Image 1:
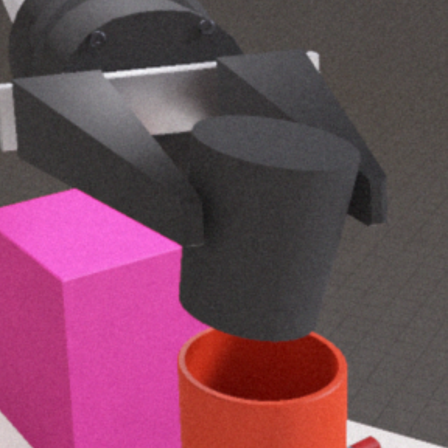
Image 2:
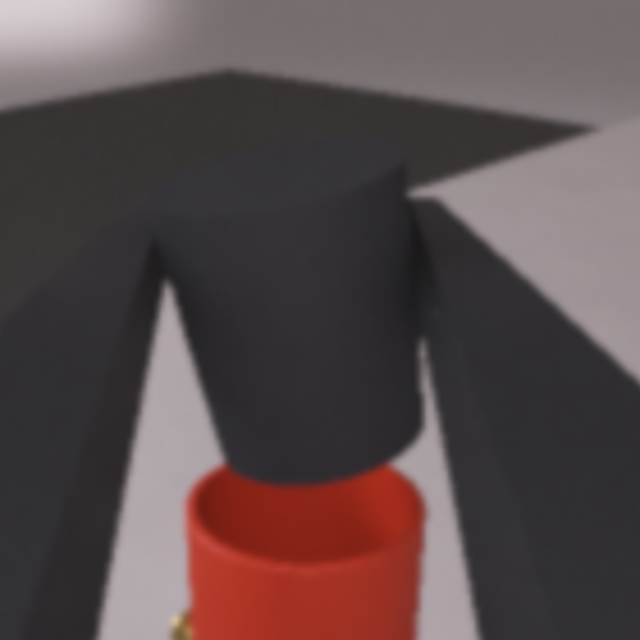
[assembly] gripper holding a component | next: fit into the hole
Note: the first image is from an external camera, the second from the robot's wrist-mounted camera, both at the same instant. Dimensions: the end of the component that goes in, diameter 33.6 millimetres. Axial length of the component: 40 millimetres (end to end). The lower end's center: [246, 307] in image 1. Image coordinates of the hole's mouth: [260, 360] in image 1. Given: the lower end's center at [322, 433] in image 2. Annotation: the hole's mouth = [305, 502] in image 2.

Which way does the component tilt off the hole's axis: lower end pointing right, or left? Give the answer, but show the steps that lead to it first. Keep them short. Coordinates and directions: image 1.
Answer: Lower end at [246, 307]
30 mm back along its center line: [267, 183]
If it were straight, that would be at [243, 184]
The difference has a component of 24.4 px right
At about 4.74 px/mm, that's 24.4 / 4.74 = 5.1 mm
Its upper end leans asin(5.1 / 30) = 10° that way, so its lower end points left
=> Left
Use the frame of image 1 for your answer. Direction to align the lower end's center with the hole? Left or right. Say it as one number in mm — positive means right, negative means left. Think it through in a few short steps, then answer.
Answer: Lower end at [246, 307], hole at [260, 360]
Gap along the axis ≈ 12.8 mm
Pushed straight in, it lands at [248, 358]
Its miss has a component of 12.1 px left
Scale that way ≈ 4.54 px/mm
Offset = 12.1 / 4.54 = 2.7 mm
=> 2.7
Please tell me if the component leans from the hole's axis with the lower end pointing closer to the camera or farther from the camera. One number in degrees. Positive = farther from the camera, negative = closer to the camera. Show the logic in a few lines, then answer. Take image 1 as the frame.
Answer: If it were straight, the component would be seen about 62° from end-on
It's seen about 65° from end-on
Its upper end leans 65 - 62 = 3° farther from the camera, so its lower end points closer to the camera
=> -3
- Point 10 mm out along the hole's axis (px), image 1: [259, 320]
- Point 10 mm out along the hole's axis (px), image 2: [306, 445]
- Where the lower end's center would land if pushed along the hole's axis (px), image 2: [321, 507]
